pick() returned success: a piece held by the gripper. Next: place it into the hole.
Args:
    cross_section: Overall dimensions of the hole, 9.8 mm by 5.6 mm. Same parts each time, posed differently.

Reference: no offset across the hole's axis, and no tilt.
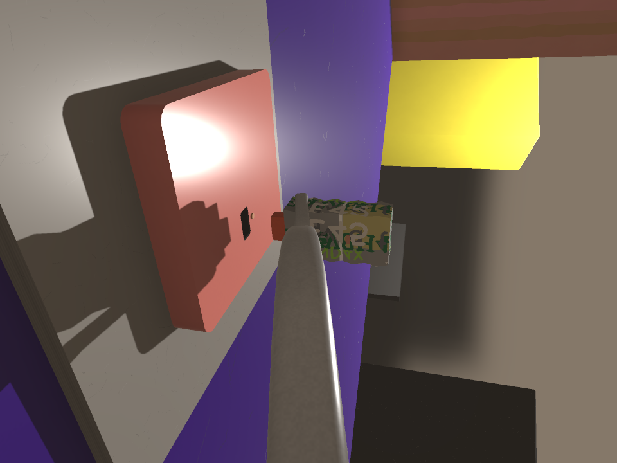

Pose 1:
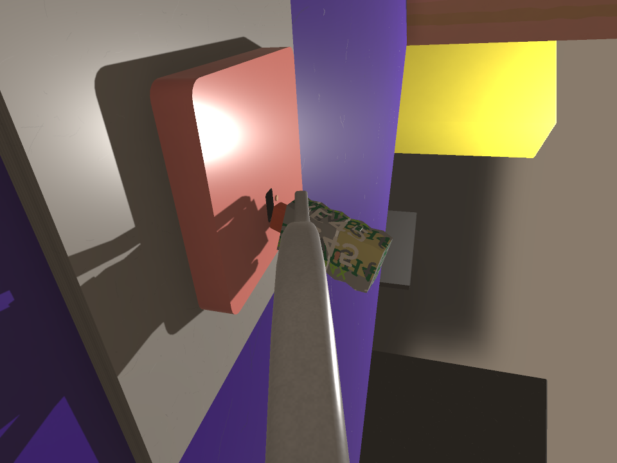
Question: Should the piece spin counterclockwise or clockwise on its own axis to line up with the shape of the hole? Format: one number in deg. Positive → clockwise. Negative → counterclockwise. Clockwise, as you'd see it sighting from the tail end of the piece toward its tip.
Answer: -2

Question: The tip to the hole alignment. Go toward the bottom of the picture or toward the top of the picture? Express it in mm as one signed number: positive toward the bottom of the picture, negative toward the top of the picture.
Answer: -2.9

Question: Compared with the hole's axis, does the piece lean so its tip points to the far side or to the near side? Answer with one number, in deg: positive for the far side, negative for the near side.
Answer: 3

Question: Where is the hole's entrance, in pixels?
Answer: (270, 205)

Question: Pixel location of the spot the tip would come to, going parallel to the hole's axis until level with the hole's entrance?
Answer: (270, 214)

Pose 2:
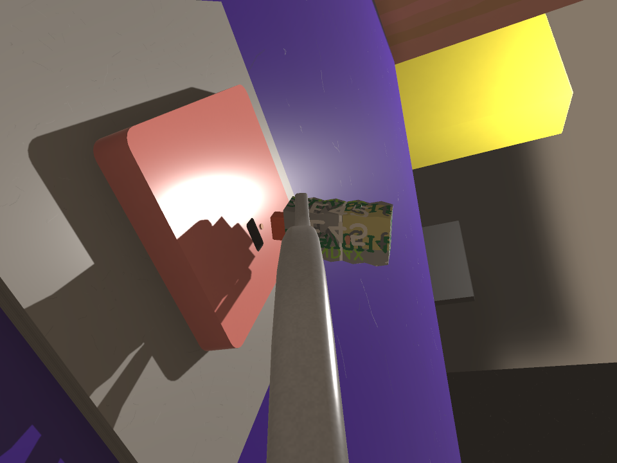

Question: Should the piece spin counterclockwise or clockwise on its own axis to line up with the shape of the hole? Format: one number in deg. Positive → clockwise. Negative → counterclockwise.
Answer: 2

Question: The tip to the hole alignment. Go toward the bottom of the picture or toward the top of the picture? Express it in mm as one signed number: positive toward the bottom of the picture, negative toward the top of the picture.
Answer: 1.7

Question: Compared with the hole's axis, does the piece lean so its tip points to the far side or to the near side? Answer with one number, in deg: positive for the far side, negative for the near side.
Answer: -6

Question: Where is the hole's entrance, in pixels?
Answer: (255, 234)

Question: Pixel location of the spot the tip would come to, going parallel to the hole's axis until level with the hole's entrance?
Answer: (256, 229)

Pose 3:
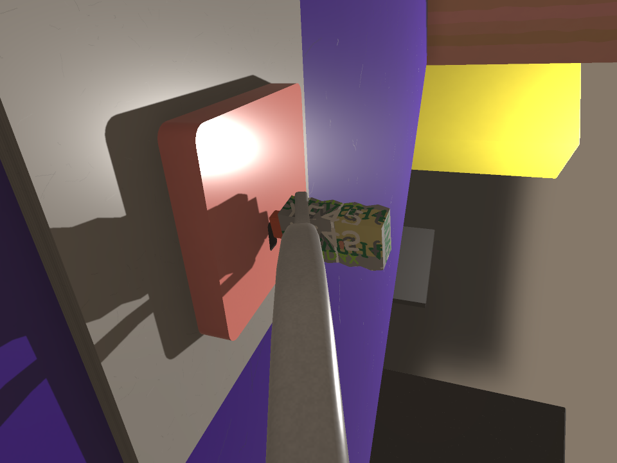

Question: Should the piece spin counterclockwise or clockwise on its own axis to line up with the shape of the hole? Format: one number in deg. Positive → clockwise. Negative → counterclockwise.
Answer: 12

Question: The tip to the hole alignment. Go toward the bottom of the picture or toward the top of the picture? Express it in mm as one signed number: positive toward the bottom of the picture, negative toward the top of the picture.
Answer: 3.6

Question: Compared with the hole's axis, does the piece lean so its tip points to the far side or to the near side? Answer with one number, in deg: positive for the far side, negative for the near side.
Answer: 5

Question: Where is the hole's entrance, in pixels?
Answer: (272, 234)

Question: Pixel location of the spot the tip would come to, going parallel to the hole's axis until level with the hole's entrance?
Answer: (269, 223)

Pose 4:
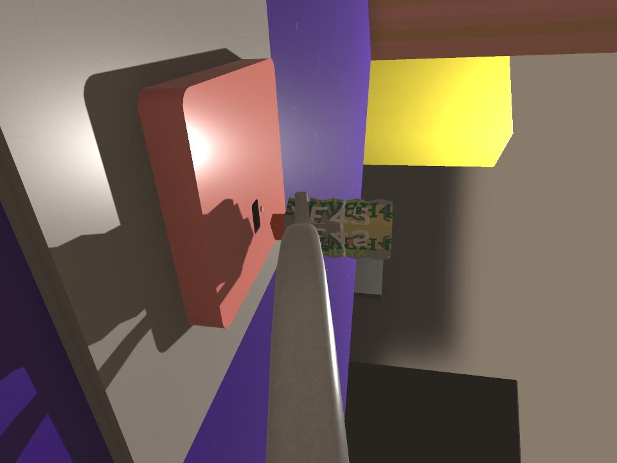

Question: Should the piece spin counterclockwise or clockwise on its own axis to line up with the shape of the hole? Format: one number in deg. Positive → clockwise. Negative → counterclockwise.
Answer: 22

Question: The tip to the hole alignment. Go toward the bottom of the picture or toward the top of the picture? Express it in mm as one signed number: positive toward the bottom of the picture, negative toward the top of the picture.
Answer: -3.2

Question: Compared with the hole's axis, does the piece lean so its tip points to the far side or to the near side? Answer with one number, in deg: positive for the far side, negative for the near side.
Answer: 0

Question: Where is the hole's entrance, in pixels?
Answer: (256, 216)

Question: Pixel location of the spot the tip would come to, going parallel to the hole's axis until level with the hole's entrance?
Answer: (257, 226)

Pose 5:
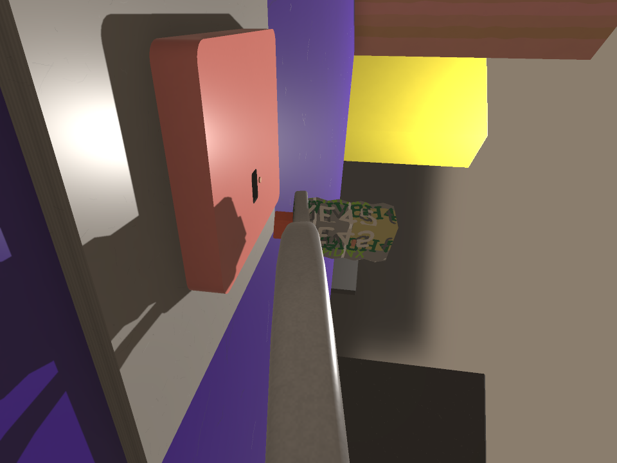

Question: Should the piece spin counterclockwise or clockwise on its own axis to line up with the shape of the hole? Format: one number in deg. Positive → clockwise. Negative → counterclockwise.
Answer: 18

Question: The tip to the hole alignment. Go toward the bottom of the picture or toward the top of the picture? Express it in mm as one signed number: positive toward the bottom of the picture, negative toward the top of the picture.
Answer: -12.0

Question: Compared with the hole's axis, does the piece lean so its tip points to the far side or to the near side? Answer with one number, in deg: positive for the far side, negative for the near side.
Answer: -12

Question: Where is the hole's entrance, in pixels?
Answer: (254, 186)

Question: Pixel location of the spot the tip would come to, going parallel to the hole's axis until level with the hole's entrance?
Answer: (251, 223)
